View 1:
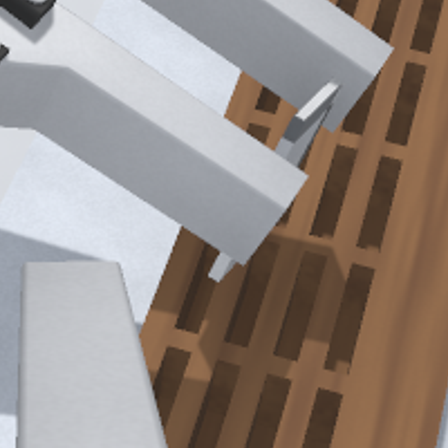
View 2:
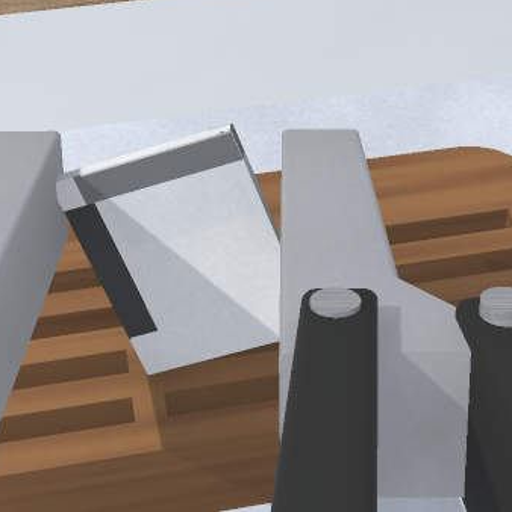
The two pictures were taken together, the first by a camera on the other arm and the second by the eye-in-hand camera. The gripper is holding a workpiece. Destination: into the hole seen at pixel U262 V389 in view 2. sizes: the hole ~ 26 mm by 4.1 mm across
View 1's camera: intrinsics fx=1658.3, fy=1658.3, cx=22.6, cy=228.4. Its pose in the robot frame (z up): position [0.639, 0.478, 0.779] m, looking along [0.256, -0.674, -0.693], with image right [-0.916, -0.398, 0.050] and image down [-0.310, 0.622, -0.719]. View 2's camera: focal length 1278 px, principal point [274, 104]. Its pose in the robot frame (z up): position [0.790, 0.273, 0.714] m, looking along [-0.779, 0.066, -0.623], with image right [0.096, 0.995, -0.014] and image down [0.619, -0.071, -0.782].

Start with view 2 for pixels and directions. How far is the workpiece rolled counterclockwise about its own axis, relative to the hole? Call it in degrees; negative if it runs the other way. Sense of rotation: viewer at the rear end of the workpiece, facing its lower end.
-10.9

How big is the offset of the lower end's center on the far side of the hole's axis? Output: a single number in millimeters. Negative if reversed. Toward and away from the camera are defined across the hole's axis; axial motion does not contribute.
3.6

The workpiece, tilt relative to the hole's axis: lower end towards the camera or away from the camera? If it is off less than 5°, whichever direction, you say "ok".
Towards

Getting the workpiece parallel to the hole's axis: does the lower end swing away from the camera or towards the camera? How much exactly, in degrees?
Away, 11.9°

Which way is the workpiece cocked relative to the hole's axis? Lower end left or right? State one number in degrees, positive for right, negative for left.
18.4

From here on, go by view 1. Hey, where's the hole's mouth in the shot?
[205, 278]

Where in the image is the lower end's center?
[235, 254]

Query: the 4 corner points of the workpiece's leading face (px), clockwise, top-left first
[252, 227], [262, 234], [218, 283], [207, 276]

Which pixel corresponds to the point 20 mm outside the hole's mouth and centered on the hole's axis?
[220, 192]

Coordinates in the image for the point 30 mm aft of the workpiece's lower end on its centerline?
[315, 107]

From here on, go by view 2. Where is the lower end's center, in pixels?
[232, 349]

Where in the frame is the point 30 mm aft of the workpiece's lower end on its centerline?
[146, 166]

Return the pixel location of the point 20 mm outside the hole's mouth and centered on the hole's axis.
[259, 285]

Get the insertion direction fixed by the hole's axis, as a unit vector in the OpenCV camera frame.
[0.01, 0.78, 0.62]

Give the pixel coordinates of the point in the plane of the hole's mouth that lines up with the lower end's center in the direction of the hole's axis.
[233, 369]

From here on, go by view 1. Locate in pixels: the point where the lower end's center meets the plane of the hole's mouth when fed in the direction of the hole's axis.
[232, 271]

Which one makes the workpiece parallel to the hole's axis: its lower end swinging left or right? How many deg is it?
Right, 15.4°

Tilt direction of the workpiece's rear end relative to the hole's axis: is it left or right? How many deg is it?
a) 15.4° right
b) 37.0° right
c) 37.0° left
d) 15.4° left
a
